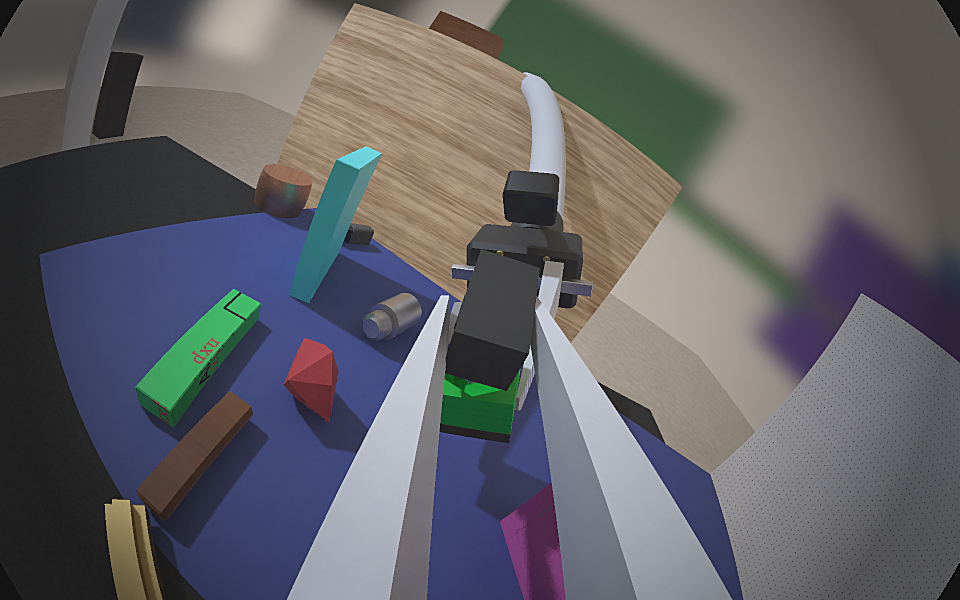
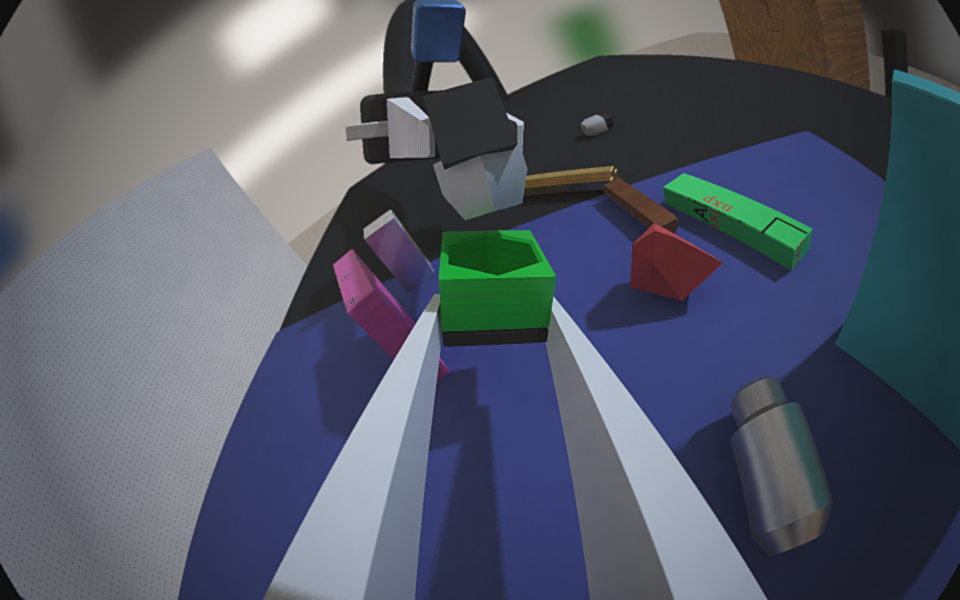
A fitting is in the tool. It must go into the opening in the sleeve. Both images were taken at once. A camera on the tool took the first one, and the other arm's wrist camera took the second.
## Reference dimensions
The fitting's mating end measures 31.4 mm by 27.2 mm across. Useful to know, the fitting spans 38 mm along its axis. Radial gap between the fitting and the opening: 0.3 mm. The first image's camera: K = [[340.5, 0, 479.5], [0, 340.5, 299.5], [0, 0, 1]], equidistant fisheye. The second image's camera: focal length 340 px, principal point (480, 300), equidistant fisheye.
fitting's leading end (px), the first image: (474, 359)
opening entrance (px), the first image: (480, 368)
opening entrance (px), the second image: (491, 250)
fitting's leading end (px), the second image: (492, 212)
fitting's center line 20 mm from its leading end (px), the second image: (474, 155)
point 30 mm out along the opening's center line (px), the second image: (493, 156)
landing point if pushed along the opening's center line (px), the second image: (491, 241)
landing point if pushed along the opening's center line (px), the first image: (474, 380)
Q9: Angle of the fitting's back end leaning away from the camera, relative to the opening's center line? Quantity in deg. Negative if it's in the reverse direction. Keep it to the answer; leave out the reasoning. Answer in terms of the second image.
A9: 18
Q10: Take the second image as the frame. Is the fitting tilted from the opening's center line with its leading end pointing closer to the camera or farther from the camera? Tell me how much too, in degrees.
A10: 18° closer
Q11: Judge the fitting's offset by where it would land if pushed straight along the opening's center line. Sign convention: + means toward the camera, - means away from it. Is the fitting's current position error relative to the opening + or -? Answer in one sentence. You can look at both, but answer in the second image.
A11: The error is -.
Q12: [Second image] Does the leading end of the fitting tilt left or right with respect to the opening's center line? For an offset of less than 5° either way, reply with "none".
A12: right
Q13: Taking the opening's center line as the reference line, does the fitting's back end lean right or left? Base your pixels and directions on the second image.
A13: left
